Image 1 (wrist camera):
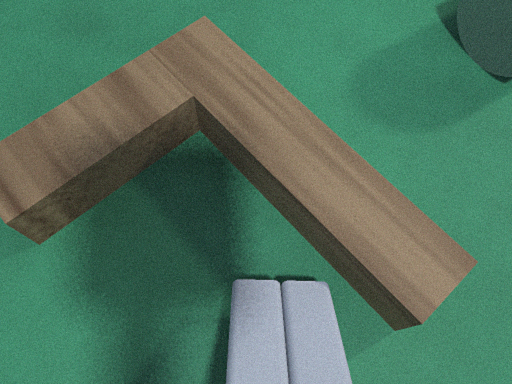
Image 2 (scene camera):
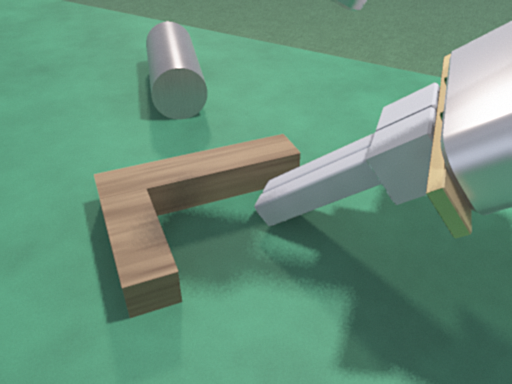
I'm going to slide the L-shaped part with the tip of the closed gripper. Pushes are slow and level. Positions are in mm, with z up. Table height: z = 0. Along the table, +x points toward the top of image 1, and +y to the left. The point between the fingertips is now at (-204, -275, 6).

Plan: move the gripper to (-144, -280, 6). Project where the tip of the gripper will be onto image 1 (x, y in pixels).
(289, 119)

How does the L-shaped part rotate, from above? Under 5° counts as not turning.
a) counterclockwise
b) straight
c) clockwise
a
